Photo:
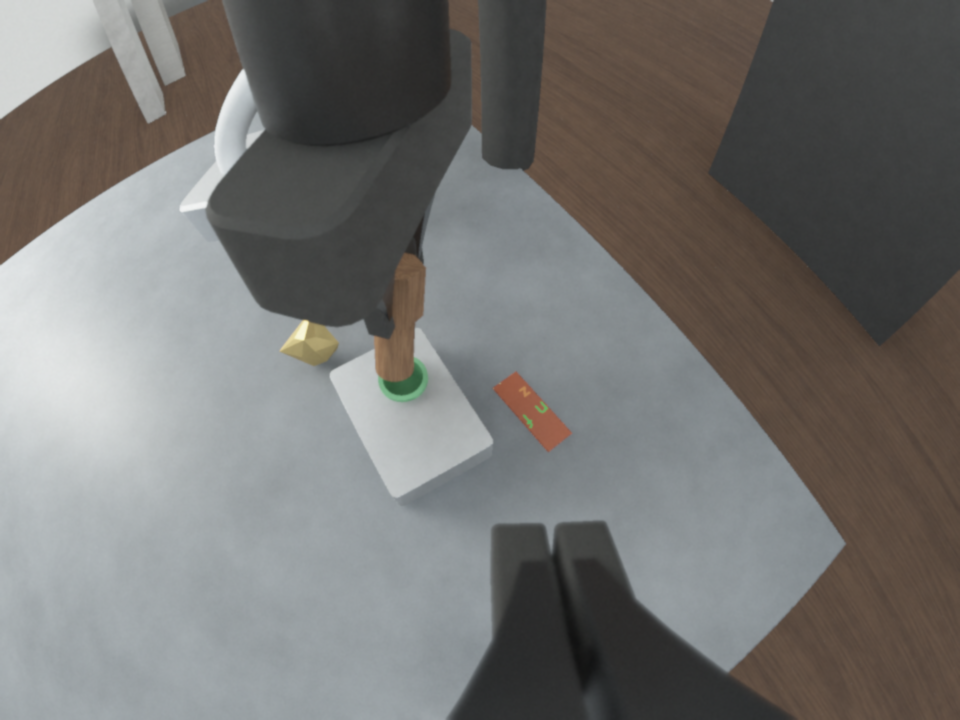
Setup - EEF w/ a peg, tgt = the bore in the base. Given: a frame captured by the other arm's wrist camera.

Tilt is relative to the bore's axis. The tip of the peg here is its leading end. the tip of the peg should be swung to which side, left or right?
right
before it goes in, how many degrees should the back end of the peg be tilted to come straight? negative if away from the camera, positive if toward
+17°
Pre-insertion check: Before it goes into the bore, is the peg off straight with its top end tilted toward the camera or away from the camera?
Its top end is tilted 17° away from the camera.
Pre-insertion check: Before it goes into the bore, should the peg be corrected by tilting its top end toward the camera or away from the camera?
Its top end should be tilted 17° toward the camera.
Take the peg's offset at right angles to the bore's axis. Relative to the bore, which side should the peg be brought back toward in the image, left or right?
Right
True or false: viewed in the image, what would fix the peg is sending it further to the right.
True
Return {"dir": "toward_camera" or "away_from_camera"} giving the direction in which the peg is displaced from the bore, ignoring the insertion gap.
{"dir": "away_from_camera"}
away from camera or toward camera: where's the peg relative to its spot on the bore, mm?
away from camera, 1.9 mm
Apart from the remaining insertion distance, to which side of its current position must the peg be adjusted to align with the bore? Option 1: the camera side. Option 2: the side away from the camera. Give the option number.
1
